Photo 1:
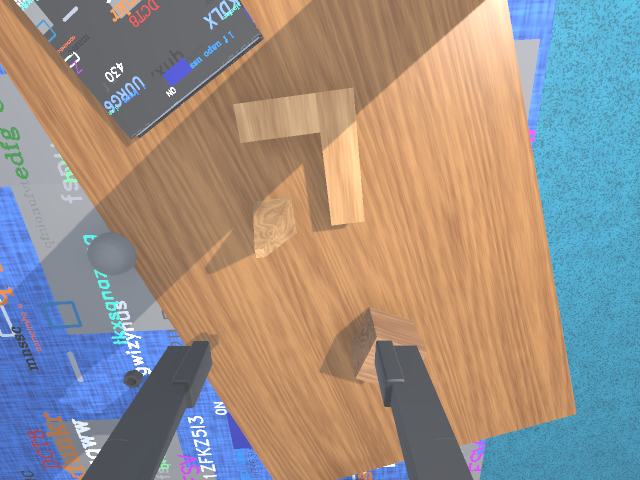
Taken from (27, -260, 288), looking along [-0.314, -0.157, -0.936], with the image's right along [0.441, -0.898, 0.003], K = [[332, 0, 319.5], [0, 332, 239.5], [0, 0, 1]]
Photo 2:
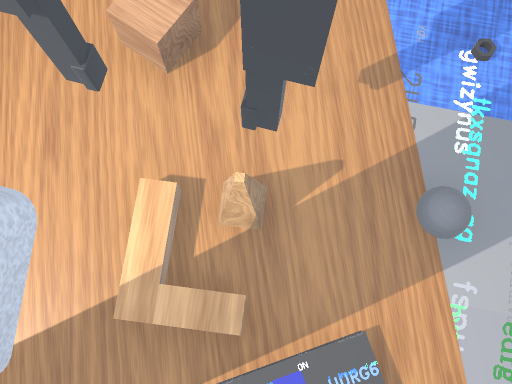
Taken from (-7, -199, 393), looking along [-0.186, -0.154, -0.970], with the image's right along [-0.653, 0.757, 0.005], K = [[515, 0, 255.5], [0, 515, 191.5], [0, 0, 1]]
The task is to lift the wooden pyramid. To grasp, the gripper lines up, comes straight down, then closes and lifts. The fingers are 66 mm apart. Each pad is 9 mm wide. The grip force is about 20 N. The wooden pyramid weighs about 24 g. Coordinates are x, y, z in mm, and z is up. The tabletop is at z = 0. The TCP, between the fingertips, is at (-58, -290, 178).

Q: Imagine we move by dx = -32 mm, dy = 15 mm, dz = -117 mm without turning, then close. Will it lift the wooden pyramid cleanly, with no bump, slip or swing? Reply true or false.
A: false

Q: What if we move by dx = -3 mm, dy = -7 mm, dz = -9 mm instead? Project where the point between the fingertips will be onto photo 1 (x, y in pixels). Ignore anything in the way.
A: (307, 349)

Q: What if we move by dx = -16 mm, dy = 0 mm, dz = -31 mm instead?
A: (284, 334)

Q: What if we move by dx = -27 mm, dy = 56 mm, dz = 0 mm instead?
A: (139, 353)

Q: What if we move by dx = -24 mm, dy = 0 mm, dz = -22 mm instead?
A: (275, 359)
